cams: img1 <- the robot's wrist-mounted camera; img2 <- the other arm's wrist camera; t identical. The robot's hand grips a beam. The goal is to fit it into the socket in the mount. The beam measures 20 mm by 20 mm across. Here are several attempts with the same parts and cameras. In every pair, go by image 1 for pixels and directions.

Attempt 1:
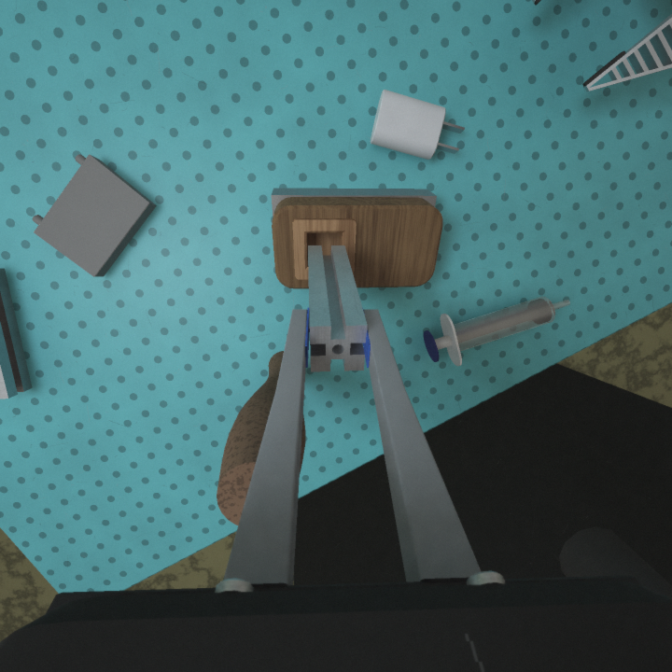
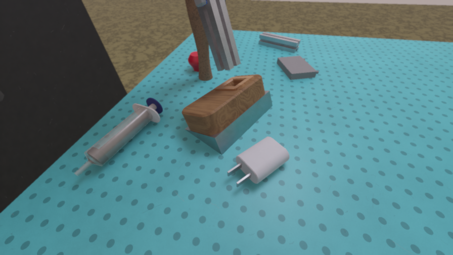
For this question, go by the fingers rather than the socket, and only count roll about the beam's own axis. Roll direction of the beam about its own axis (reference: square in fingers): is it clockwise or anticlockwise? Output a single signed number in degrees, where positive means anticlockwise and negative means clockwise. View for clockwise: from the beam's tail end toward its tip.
0.0

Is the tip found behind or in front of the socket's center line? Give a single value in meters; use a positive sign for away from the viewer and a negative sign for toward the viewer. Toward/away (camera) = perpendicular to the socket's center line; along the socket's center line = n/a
0.0002

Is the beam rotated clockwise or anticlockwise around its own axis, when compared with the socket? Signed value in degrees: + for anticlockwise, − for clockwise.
0.0

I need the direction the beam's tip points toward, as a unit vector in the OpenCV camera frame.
[-0.07, -0.55, 0.83]

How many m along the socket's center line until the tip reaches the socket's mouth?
0.0183 m

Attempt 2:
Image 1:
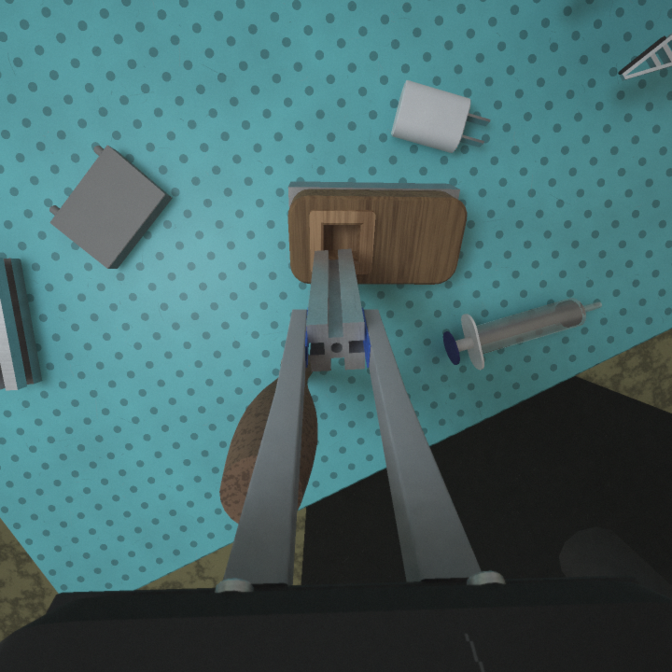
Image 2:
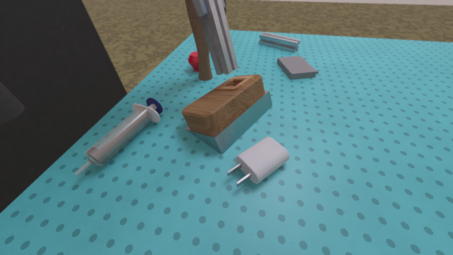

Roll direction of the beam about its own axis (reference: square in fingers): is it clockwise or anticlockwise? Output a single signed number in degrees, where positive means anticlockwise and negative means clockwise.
4.2

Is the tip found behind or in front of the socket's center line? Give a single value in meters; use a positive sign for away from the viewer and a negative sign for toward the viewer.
0.0088

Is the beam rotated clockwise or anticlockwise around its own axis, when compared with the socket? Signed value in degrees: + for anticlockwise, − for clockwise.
4.2

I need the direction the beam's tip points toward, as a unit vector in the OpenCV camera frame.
[-0.02, -0.52, 0.86]

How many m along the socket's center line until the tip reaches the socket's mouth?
0.0120 m

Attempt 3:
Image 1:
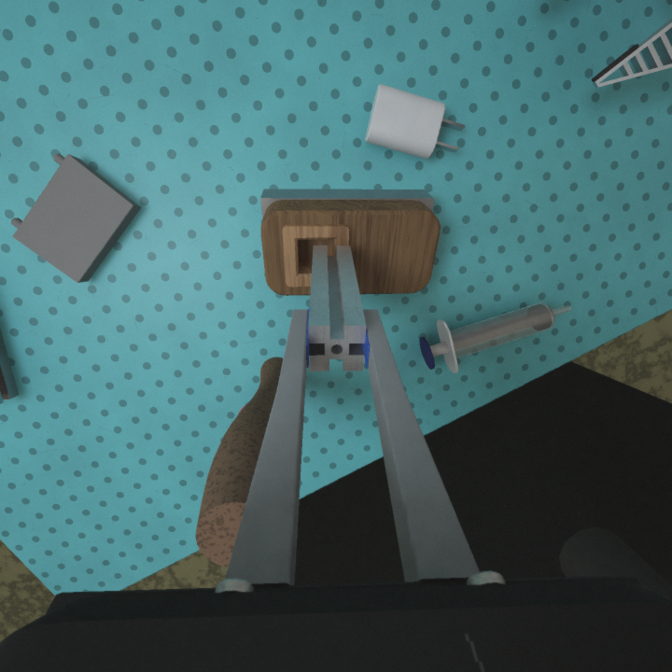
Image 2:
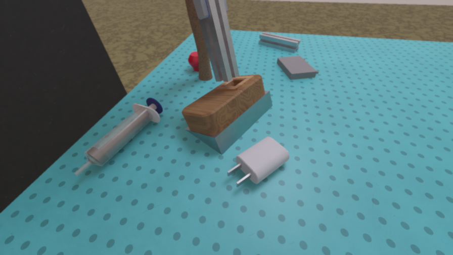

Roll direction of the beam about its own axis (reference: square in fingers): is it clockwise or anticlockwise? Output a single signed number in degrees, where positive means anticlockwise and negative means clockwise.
0.0

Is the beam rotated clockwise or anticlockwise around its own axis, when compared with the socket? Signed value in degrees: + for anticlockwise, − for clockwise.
0.0

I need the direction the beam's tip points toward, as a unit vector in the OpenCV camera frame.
[-0.03, -0.55, 0.84]

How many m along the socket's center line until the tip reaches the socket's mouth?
0.0081 m

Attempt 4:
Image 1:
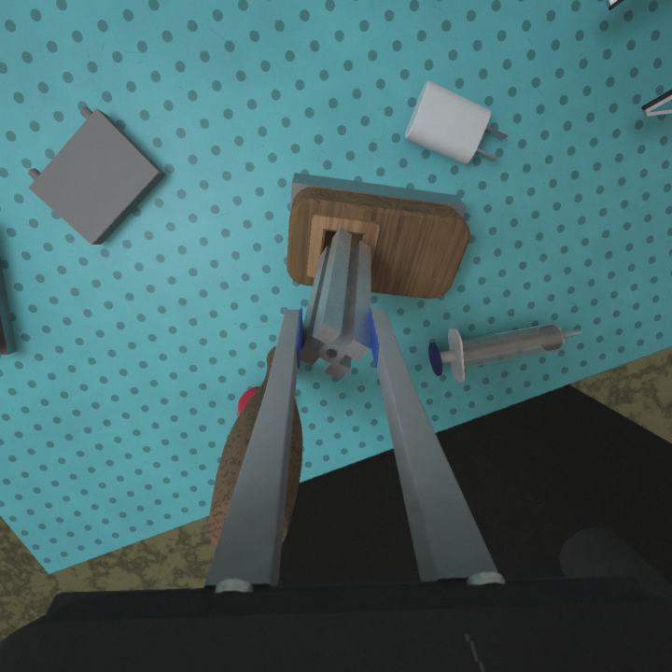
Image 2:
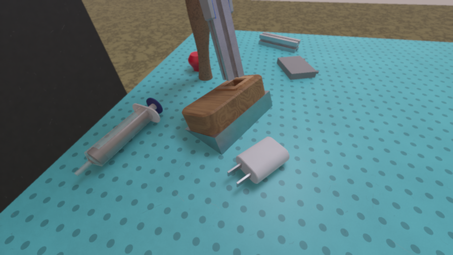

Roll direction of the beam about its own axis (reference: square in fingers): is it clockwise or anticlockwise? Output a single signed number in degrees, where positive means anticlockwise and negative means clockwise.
-31.6

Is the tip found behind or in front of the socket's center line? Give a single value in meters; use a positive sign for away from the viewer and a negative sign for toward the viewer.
-0.0025

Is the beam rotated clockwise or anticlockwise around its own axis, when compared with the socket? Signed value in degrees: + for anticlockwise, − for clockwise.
-25.1

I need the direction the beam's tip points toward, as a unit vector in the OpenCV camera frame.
[0.08, -0.63, 0.77]

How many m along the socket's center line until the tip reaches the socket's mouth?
0.0060 m
